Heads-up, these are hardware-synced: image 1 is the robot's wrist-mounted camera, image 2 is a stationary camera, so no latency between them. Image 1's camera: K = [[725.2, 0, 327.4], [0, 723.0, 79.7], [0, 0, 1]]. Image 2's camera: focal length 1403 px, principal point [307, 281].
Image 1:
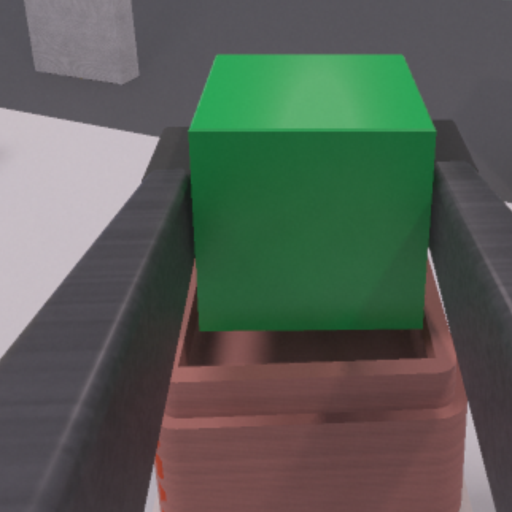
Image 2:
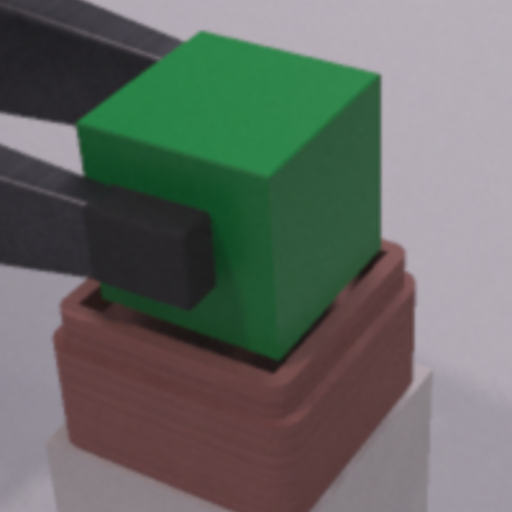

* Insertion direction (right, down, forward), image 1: [0.02, 0.94, 0.34]
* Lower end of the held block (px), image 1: [310, 267]
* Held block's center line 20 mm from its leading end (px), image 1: [311, 166]

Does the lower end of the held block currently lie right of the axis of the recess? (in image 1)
Yes

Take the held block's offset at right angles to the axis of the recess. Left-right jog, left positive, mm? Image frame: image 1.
0.7 mm
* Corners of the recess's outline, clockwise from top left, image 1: [208, 229], [402, 223], [436, 358], [177, 367]
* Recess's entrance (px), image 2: [236, 277]
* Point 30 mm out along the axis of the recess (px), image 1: [302, 128]
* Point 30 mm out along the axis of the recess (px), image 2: [226, 124]
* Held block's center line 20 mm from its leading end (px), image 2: [237, 174]

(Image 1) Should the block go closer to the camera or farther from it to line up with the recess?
Closer
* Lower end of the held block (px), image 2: [244, 273]

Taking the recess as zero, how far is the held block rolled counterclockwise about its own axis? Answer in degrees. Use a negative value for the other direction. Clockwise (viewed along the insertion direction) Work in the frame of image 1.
0

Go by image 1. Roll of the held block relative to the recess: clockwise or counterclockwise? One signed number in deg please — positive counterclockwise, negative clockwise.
0
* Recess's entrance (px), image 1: [306, 284]

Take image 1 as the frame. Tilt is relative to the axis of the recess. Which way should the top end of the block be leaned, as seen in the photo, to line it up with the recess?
Left

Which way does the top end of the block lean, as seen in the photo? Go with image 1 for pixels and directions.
Right
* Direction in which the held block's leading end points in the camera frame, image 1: [-0.01, 0.94, 0.34]
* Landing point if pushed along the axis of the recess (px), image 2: [245, 283]
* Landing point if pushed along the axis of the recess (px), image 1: [310, 276]

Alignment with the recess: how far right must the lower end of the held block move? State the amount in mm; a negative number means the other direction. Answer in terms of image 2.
-1.5

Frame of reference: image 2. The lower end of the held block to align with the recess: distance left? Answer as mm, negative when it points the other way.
1.5
